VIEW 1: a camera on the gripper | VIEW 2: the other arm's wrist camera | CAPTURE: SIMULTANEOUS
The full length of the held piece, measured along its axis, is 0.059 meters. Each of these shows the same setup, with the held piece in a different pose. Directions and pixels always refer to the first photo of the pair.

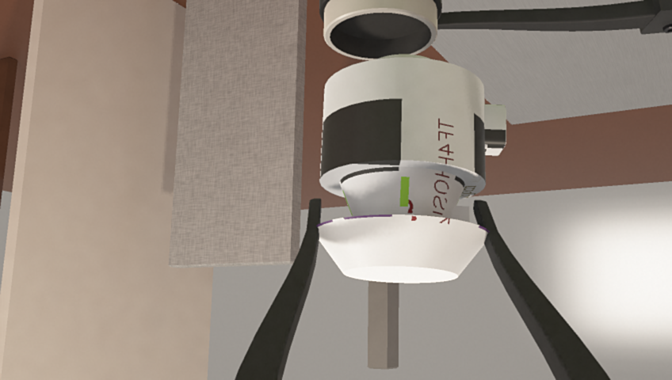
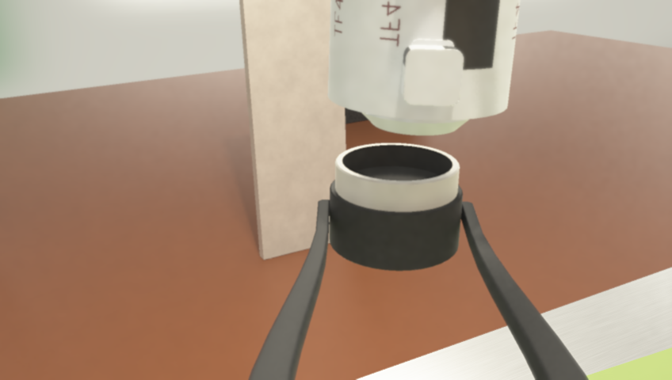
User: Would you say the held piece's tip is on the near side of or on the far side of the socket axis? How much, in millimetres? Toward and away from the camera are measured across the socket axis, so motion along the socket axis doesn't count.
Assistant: near side, 3.1 mm
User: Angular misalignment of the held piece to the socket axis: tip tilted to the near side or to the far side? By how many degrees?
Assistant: far side, 2 degrees
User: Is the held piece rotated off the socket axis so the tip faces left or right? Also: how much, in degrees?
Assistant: right, 2 degrees

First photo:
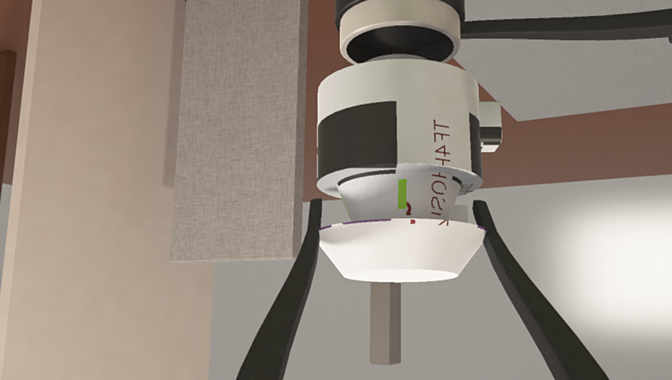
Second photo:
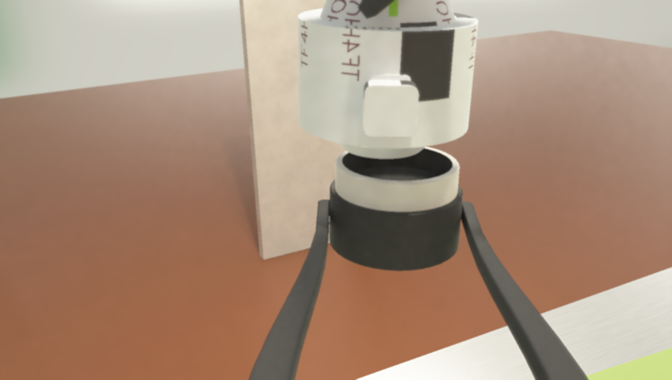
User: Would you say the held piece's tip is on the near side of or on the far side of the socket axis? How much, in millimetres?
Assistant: far side, 4.3 mm
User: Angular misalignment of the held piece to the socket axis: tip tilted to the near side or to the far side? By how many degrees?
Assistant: far side, 1 degree
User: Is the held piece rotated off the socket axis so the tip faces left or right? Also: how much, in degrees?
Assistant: 0 degrees

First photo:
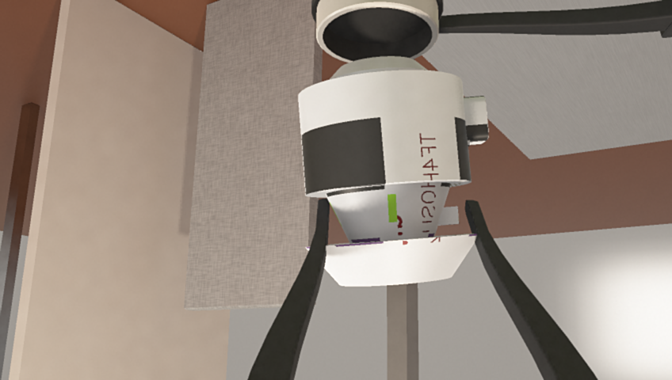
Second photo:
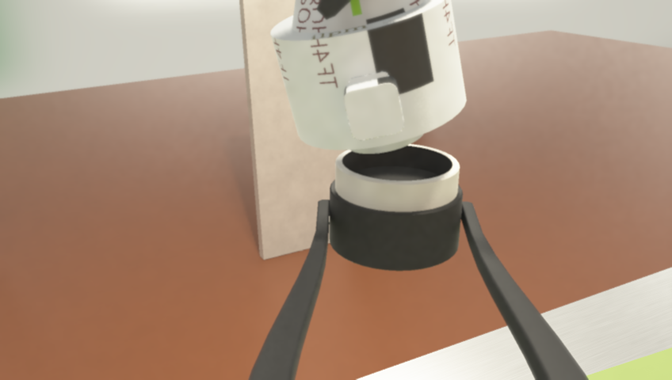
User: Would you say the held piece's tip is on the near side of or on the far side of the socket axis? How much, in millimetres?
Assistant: far side, 3.4 mm
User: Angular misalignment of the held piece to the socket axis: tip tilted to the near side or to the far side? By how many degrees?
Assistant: near side, 14 degrees
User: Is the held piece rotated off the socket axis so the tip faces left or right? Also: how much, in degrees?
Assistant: left, 4 degrees
